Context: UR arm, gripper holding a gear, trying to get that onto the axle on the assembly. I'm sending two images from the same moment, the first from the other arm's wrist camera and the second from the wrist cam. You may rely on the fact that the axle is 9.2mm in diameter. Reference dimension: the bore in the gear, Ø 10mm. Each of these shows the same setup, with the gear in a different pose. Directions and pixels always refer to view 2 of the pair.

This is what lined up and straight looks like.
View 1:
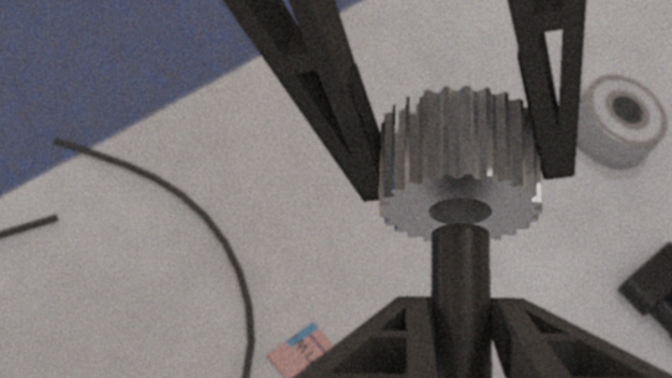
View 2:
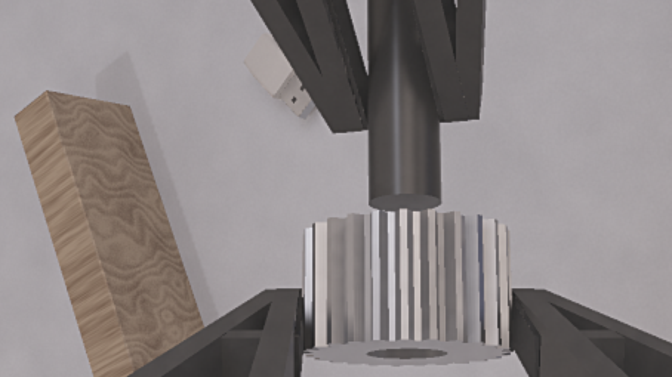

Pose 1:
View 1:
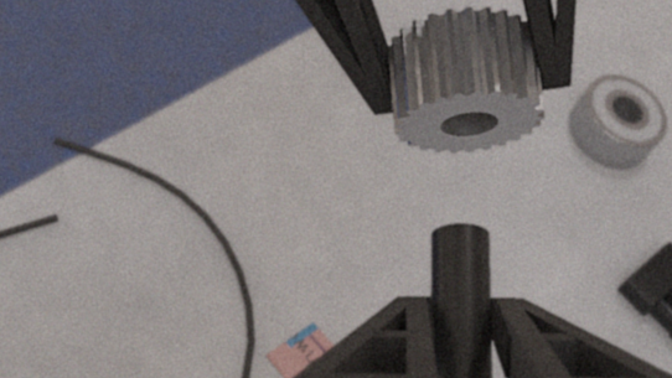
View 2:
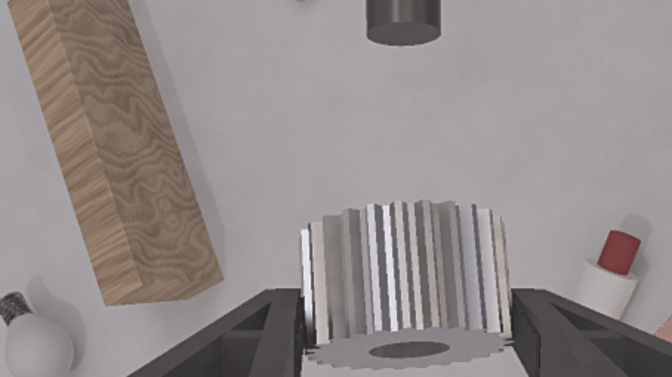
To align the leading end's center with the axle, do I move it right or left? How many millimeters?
Right, 1 mm

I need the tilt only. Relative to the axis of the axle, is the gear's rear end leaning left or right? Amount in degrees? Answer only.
Right, 4°

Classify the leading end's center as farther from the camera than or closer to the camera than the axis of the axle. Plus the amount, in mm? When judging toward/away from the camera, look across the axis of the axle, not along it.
Farther, 7 mm

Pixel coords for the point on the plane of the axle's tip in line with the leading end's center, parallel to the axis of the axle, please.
(399, 51)

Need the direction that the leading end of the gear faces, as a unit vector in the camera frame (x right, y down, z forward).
[-0.05, -0.96, 0.26]

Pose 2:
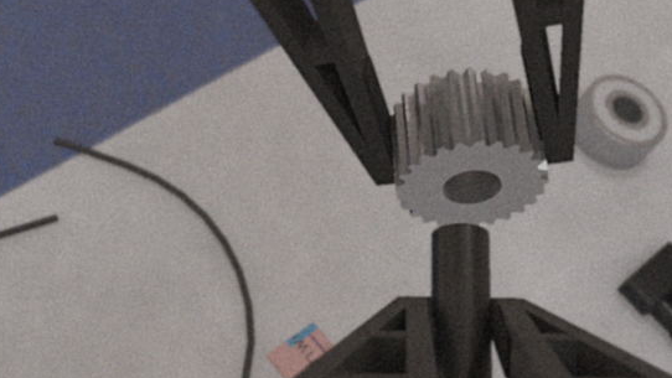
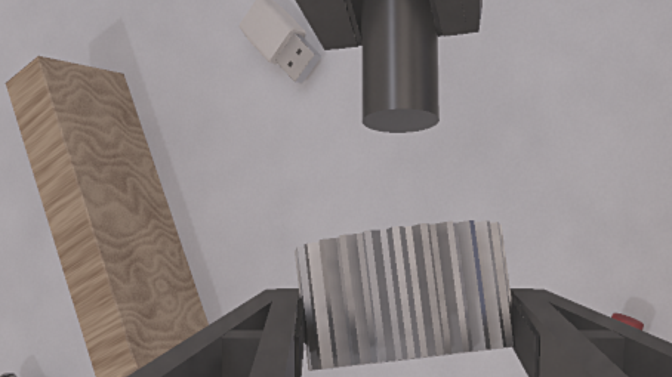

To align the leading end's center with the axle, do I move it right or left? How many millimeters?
Right, 1 mm

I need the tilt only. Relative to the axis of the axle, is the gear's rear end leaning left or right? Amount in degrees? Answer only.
Right, 6°

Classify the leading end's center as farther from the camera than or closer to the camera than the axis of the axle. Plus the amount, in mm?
Farther, 8 mm

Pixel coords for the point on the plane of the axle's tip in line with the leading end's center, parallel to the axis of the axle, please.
(396, 142)

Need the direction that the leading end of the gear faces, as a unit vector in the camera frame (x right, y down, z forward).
[-0.12, -0.99, 0.09]

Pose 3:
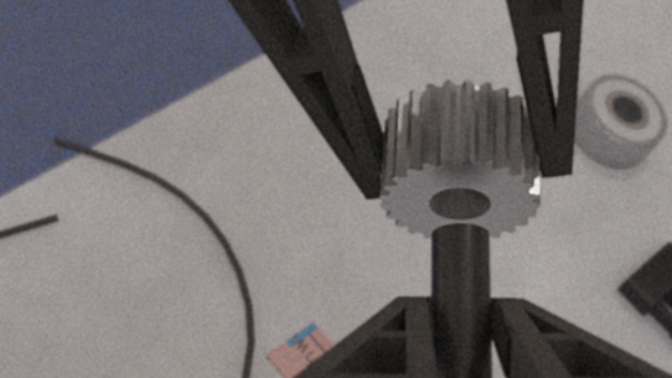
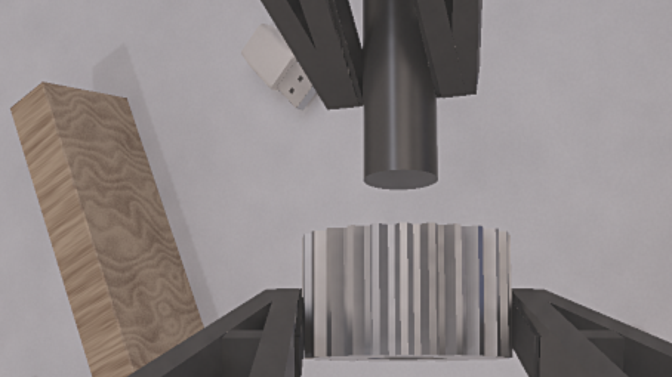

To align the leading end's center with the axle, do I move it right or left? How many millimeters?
0 mm

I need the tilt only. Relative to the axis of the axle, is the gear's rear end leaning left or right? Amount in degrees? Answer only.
0°

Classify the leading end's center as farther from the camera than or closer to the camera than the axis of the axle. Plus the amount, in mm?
Farther, 3 mm

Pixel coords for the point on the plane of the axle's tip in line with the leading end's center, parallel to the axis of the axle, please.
(404, 185)

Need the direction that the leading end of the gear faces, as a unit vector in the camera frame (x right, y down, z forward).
[0.00, -0.99, 0.10]

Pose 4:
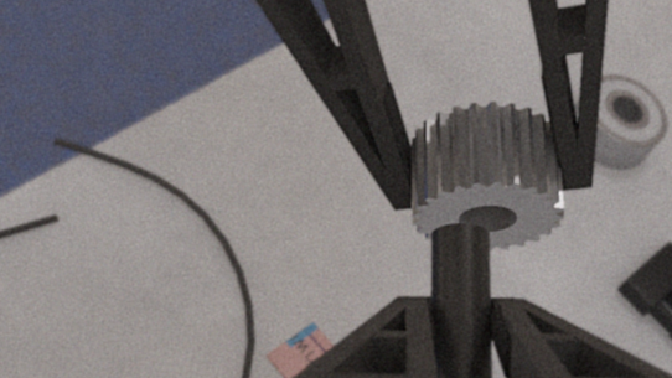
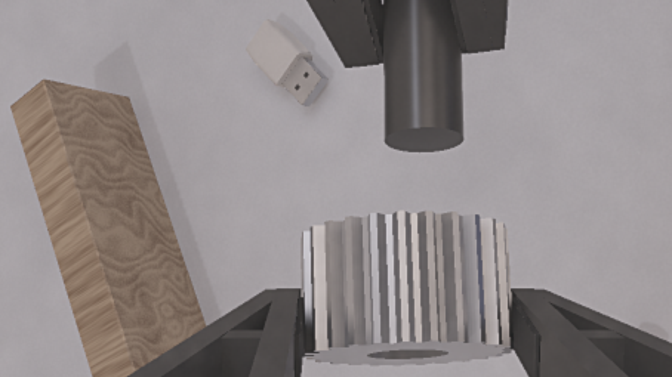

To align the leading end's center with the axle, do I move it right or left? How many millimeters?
Right, 3 mm

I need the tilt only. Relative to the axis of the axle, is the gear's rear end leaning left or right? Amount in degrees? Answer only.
Right, 1°

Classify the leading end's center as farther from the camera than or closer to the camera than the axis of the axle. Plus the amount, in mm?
Farther, 12 mm

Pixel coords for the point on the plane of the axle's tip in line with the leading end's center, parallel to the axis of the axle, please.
(402, 172)

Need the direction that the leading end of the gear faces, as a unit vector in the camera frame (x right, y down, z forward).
[-0.02, -0.98, 0.19]

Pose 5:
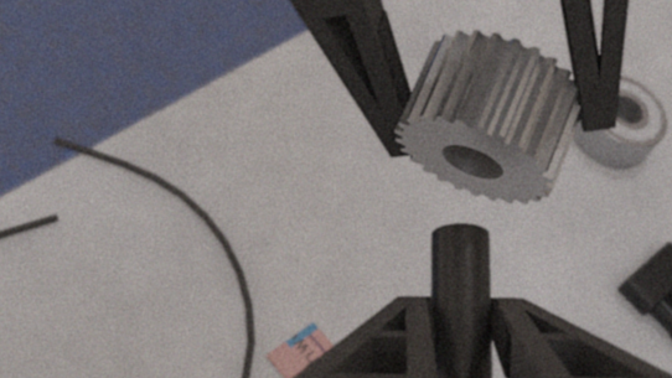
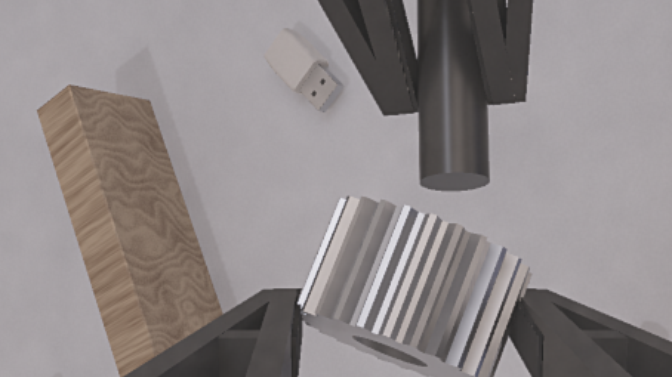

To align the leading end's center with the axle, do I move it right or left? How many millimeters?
Right, 3 mm

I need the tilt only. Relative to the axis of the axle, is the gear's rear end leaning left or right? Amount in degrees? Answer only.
Left, 22°

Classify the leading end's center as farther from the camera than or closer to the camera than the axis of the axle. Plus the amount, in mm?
Closer, 6 mm

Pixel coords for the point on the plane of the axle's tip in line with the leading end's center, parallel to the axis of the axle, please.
(431, 169)

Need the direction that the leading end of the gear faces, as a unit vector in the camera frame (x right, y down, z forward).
[0.37, -0.92, 0.15]
